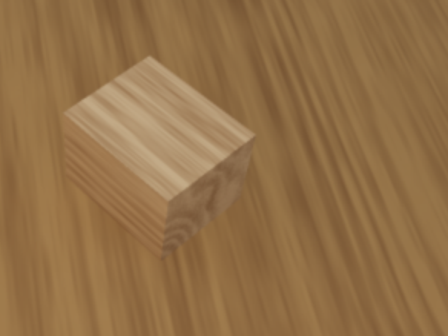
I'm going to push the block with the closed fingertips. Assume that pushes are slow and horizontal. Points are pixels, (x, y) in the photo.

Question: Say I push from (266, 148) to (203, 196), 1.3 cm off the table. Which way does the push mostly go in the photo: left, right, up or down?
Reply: left

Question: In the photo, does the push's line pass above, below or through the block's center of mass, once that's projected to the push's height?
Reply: Below it

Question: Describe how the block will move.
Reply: It slides, and turns clockwise by about 35° (seen from above).
